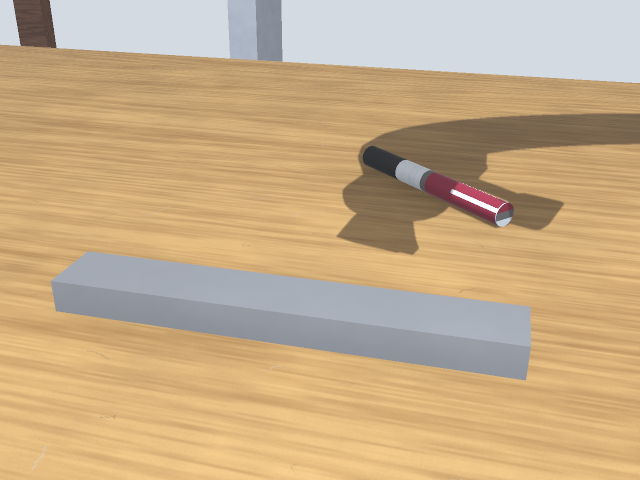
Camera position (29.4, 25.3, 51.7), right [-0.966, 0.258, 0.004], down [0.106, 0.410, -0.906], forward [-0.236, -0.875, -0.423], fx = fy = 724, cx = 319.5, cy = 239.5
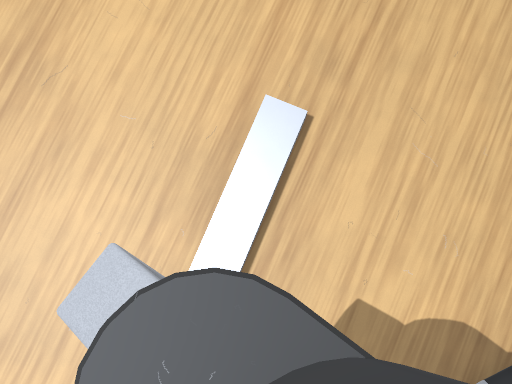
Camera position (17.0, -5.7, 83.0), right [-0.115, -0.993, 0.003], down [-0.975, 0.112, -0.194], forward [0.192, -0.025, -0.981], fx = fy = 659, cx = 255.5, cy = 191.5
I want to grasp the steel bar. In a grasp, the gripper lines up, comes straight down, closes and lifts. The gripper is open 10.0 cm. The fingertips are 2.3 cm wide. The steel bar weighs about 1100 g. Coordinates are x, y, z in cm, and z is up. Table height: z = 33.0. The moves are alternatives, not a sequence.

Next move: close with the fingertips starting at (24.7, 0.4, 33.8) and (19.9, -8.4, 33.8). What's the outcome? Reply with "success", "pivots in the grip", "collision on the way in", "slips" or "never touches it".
success

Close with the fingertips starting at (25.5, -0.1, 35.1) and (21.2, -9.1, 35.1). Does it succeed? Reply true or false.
false

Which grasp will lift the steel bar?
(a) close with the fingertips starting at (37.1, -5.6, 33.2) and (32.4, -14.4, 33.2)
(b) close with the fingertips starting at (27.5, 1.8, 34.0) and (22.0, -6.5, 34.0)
(b)

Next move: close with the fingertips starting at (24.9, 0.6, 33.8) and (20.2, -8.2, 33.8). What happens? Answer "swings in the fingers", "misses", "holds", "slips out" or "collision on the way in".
holds
